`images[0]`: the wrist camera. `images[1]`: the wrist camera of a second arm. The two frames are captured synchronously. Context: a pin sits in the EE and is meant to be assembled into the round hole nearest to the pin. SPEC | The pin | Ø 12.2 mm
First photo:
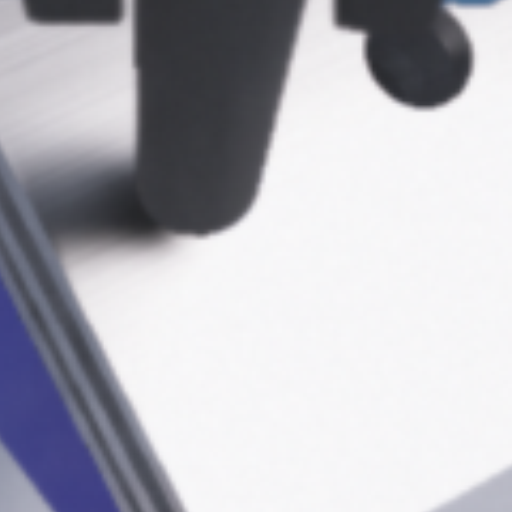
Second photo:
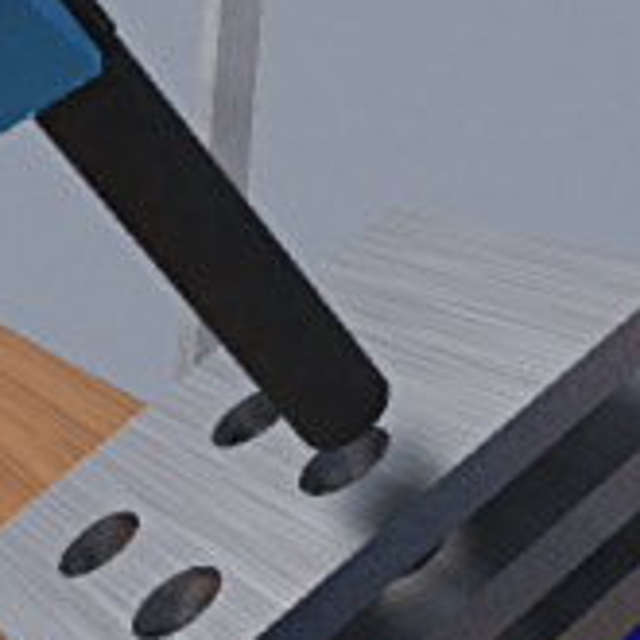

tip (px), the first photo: (199, 176)
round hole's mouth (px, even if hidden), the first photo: (203, 156)
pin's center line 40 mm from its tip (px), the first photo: (216, 18)
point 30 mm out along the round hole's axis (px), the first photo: (286, 64)
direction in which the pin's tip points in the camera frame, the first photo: [0.01, 0.24, 0.97]
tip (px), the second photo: (344, 410)
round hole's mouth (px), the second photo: (343, 460)
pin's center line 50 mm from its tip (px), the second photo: (97, 105)
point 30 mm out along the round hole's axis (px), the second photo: (212, 264)
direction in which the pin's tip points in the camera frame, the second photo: [0.57, 0.65, 0.51]
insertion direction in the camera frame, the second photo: [0.54, 0.77, 0.35]
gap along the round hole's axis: 6.9 mm
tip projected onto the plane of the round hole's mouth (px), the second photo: (373, 454)
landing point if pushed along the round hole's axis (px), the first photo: (183, 193)
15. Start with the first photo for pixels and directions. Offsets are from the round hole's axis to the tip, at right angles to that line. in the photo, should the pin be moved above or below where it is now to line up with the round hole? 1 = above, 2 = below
1
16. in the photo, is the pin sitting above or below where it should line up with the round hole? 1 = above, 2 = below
2
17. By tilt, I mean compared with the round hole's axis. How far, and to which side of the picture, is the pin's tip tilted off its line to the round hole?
11° to the right
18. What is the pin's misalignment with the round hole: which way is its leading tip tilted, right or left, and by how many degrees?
Right, 11 degrees
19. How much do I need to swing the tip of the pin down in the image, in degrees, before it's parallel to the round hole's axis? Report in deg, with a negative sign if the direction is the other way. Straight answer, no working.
-2
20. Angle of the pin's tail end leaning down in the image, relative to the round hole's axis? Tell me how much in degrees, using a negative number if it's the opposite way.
-2
